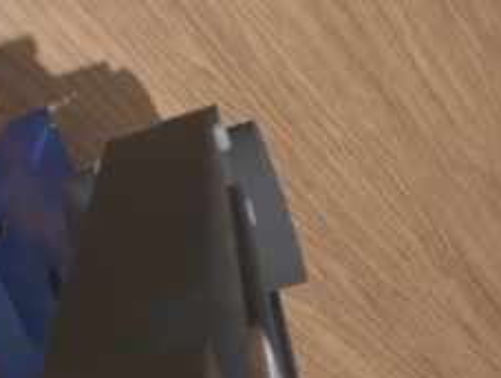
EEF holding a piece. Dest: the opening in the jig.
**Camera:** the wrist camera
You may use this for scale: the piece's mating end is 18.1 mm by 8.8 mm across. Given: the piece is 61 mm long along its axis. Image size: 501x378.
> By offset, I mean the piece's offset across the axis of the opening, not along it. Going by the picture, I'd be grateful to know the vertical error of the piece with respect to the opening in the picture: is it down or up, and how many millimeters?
Up, 9.3 mm
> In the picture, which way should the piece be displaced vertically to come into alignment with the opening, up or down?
Down
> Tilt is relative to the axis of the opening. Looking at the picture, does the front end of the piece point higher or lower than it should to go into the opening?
higher
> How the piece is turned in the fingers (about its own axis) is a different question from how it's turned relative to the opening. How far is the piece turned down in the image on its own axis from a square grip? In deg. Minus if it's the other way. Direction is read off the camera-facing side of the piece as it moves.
0
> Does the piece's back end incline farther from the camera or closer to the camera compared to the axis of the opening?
Closer
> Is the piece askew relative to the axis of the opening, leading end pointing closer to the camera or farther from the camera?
Farther
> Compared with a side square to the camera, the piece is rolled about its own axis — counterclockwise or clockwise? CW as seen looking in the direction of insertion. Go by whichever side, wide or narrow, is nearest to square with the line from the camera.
Counterclockwise
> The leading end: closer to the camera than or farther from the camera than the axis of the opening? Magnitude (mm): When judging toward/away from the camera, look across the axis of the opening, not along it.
Farther, 3.4 mm
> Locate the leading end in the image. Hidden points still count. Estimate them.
[68, 259]
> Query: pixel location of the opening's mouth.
[62, 298]
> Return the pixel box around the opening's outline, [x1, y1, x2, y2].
[48, 266, 75, 331]
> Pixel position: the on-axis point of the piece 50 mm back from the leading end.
[239, 212]
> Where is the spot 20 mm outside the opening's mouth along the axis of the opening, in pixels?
[133, 276]
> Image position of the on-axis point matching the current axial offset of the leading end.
[71, 296]
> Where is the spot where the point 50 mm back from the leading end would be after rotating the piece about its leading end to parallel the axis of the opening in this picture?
[239, 205]
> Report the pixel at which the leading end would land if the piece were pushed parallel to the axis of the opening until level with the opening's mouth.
[60, 261]
